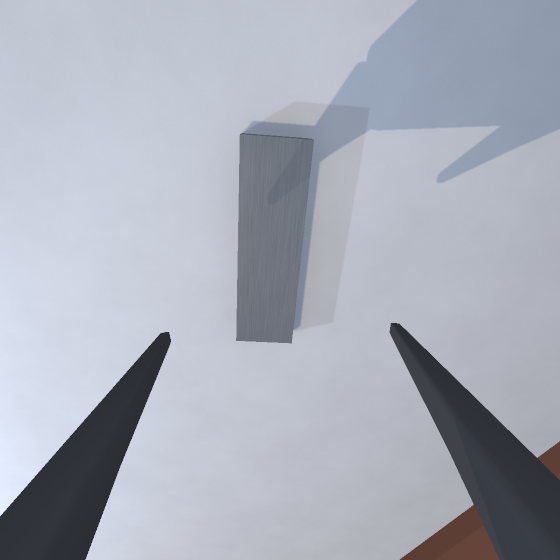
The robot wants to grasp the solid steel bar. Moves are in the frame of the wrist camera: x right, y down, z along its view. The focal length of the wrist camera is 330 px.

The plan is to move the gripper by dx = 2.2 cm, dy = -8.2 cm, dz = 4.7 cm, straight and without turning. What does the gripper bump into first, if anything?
Nothing

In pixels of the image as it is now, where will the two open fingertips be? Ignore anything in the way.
[237, 176] and [400, 170]

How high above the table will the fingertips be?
2.4 cm

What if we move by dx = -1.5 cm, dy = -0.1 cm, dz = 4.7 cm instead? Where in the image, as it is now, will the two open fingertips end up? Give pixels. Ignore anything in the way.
[171, 320] and [335, 313]

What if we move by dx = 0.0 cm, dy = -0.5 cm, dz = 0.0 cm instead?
[170, 324] and [390, 315]
